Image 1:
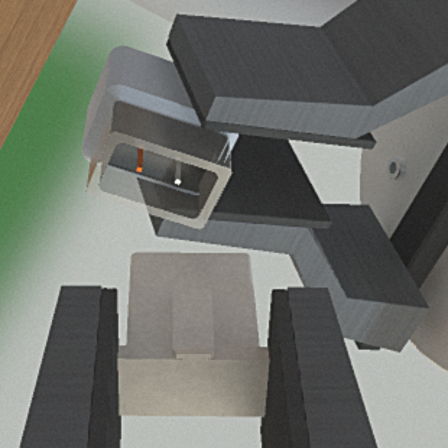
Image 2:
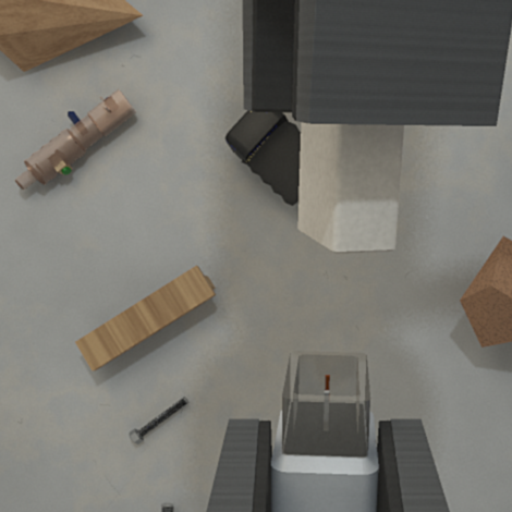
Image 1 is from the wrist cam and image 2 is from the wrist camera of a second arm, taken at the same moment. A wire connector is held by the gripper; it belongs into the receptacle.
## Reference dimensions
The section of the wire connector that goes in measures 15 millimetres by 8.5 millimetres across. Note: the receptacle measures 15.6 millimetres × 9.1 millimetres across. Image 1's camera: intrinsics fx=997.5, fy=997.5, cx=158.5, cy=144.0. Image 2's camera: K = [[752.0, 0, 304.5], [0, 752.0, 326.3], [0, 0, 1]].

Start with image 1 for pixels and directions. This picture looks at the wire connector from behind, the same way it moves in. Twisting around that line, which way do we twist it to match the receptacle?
Clockwise.
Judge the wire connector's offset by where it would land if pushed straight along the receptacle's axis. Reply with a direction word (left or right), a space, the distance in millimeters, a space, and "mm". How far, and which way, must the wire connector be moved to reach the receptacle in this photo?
left 4.5 mm
